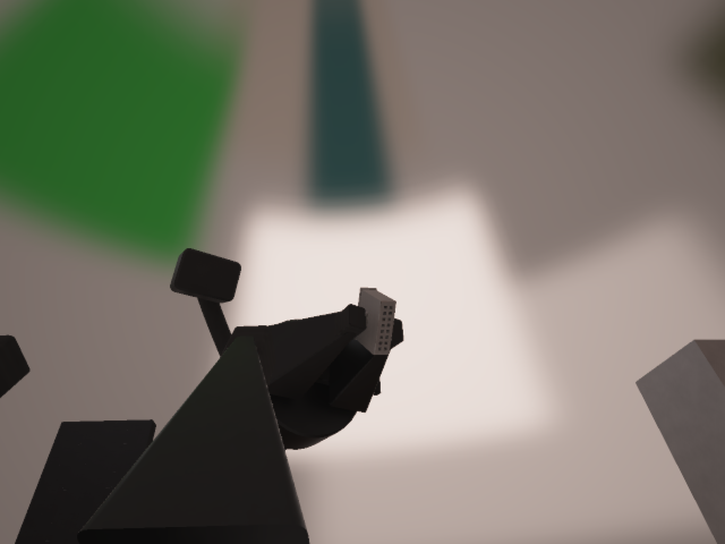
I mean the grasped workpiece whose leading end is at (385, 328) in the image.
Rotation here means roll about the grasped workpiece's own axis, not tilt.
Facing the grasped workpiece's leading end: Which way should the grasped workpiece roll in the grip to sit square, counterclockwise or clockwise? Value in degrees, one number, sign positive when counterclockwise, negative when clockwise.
-16

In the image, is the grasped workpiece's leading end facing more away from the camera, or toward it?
Toward
